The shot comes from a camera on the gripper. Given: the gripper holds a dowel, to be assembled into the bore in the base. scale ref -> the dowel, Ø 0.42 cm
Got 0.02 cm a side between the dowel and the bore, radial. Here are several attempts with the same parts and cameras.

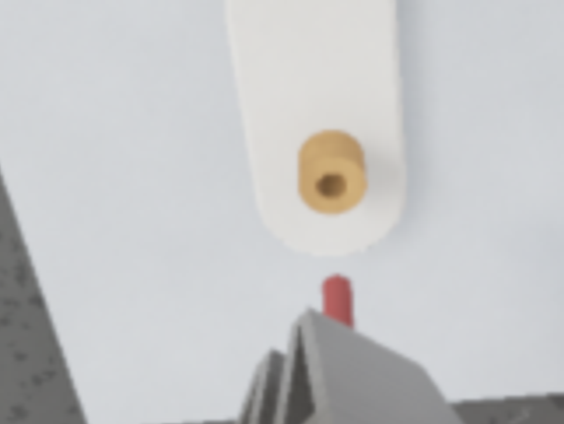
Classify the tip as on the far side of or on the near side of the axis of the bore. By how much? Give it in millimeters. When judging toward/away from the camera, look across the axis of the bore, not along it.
0.0 mm
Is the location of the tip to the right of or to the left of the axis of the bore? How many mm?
0.0 mm
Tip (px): (336,285)
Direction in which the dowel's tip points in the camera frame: [0.00, -0.63, 0.77]
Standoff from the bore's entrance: 23.5 mm

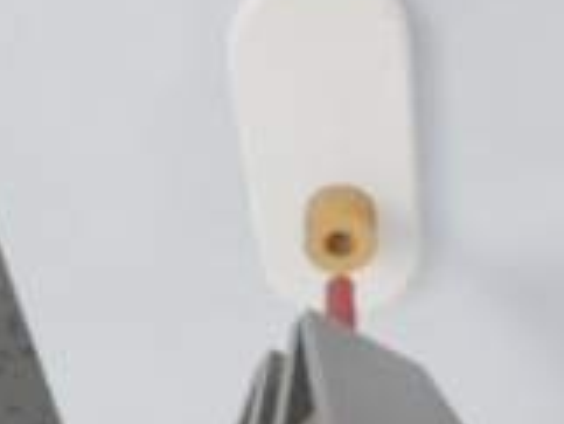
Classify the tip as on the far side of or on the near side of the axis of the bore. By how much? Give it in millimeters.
0.2 mm to the far side
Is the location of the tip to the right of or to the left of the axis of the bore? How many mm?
0.0 mm
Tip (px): (340,286)
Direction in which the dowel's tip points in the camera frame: [0.03, -0.62, 0.78]
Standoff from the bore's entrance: 9.0 mm

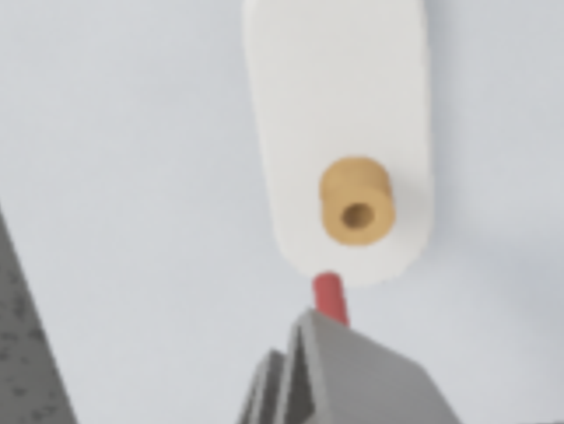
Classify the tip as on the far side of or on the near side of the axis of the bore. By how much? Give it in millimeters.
1.5 mm to the far side
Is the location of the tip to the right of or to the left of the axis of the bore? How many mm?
5.0 mm left
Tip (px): (327,281)
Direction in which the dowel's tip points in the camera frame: [-0.08, -0.67, 0.74]
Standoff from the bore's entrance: 11.4 mm

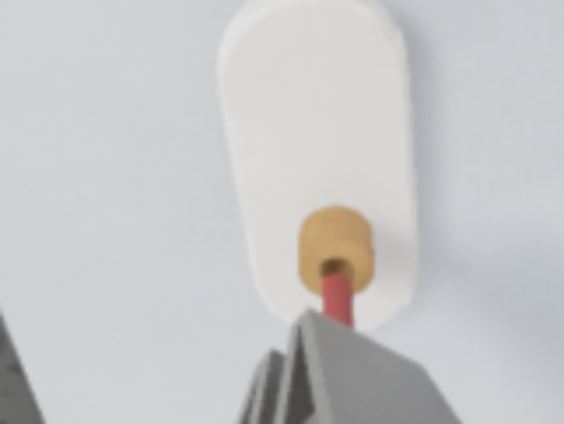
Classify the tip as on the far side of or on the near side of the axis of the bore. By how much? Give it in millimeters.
0.1 mm to the near side
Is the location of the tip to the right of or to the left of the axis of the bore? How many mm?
0.0 mm
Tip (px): (336,285)
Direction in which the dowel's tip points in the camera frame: [0.00, -0.63, 0.77]
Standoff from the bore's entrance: 2.9 mm

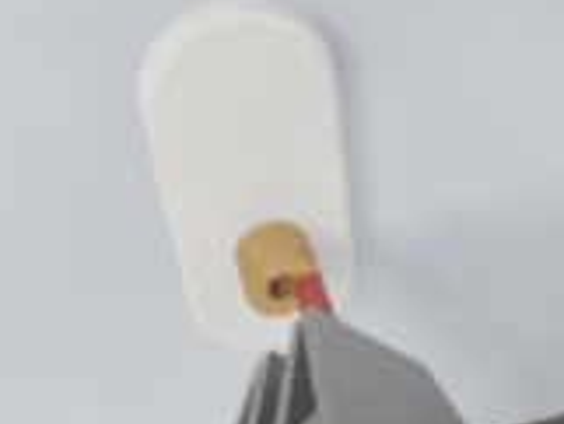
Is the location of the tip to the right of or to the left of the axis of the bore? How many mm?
3.1 mm right
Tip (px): (307,283)
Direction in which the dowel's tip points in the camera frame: [-0.23, -0.66, 0.71]
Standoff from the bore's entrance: 0.1 mm

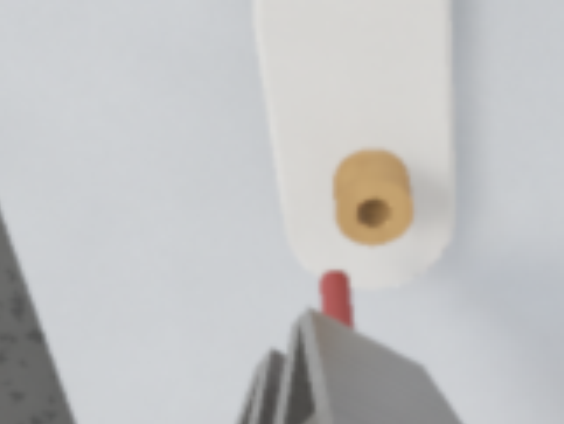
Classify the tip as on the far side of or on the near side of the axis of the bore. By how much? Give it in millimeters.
7.1 mm to the far side
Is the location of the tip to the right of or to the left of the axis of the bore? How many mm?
5.8 mm left
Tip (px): (334,279)
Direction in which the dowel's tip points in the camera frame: [-0.02, -0.67, 0.74]
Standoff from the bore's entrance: 4.1 mm

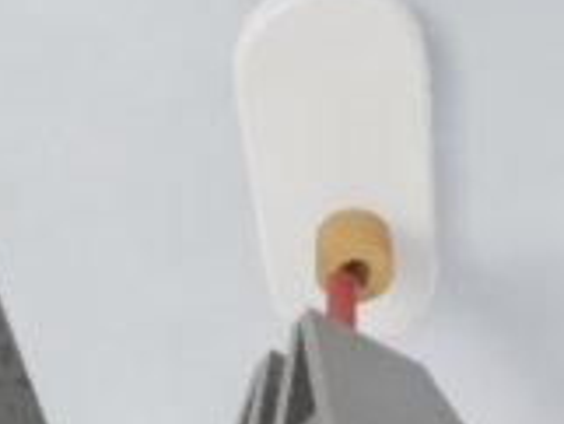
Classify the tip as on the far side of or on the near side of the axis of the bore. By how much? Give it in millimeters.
0.7 mm to the far side
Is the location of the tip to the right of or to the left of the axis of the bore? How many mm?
1.9 mm left
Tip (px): (341,281)
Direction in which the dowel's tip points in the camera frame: [0.03, -0.65, 0.76]
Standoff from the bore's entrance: 0.4 mm
